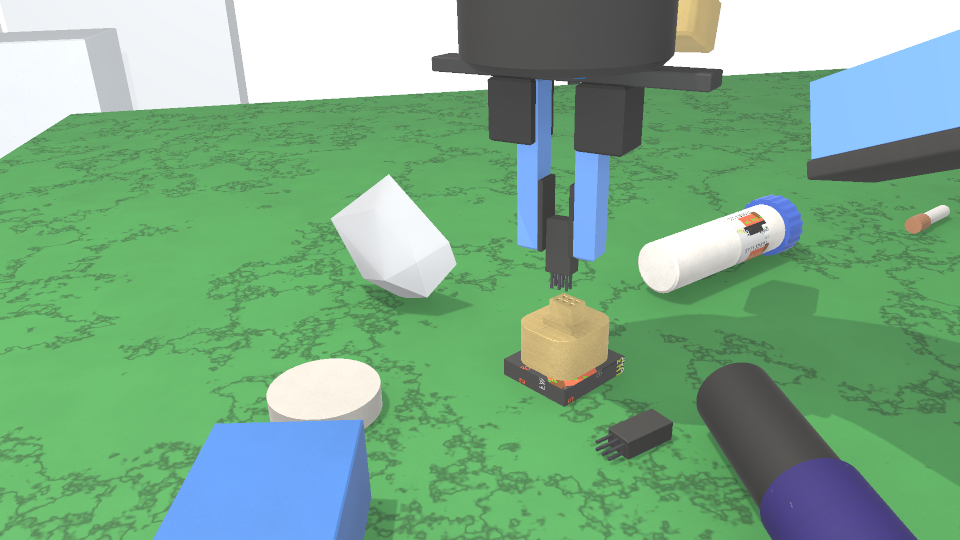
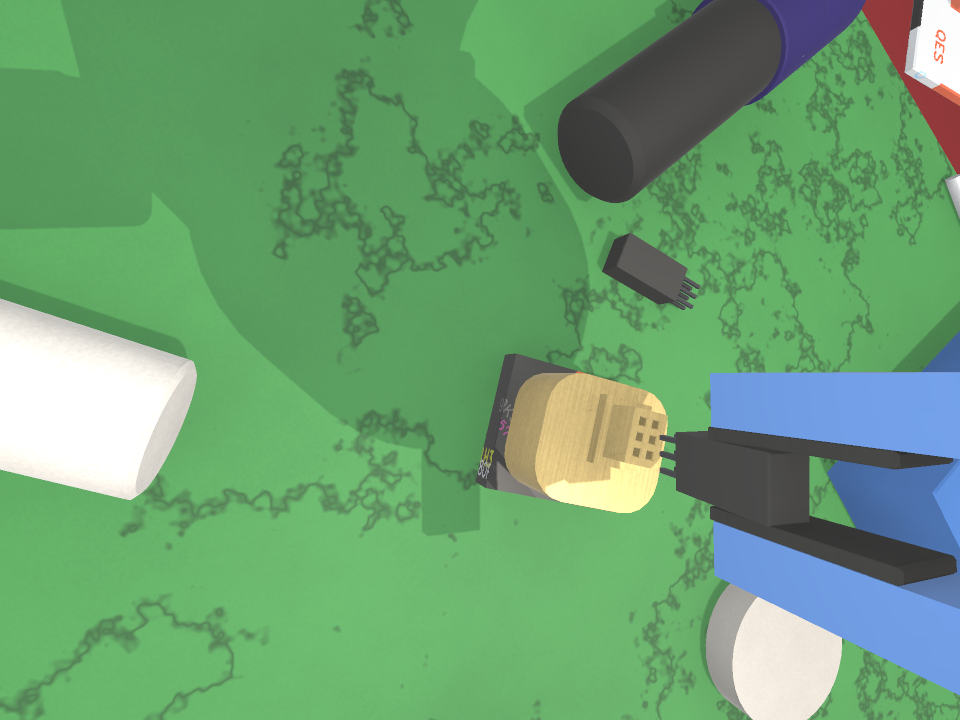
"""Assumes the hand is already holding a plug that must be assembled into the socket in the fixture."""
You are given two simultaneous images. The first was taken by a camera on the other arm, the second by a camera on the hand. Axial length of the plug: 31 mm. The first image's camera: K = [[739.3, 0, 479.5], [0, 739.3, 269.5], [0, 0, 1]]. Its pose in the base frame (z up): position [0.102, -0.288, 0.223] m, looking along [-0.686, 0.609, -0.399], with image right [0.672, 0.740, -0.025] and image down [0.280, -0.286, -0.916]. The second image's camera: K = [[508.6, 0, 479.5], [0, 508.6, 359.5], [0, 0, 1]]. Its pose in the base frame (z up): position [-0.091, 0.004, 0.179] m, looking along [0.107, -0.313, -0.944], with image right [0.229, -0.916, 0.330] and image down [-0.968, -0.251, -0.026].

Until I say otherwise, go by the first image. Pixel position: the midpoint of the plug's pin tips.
[560, 288]
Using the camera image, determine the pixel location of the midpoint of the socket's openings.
[567, 300]
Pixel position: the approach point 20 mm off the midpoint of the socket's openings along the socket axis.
[568, 257]
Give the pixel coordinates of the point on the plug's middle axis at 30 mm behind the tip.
[563, 220]
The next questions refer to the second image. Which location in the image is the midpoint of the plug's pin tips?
[668, 453]
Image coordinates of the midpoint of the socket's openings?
[646, 438]
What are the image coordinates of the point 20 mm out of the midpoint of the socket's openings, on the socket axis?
[714, 451]
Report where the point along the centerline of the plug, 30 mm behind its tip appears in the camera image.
[785, 486]
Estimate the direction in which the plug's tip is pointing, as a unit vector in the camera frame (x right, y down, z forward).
[-0.25, 0.00, 0.97]
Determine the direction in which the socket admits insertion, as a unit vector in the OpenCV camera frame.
[-0.33, 0.03, 0.94]
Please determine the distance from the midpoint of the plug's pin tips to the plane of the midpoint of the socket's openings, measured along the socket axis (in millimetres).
5.6 mm
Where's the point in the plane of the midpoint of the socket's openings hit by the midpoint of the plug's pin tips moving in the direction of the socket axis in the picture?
[652, 449]
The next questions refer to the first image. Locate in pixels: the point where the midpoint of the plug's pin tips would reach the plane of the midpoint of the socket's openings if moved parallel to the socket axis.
[560, 300]
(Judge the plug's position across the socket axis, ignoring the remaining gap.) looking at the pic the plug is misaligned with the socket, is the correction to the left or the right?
to the right
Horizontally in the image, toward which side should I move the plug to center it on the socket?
The right.
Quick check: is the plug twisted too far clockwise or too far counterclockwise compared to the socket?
counterclockwise
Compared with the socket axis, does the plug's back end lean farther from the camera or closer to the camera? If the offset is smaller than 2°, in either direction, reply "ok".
Farther
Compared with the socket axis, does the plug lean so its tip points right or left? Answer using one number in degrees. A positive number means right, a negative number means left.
-1
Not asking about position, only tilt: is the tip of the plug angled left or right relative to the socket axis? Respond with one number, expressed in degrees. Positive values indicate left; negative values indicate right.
1
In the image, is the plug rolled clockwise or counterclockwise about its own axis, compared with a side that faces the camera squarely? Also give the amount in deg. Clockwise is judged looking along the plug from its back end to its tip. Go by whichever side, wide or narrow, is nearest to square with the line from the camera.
Clockwise, 26°
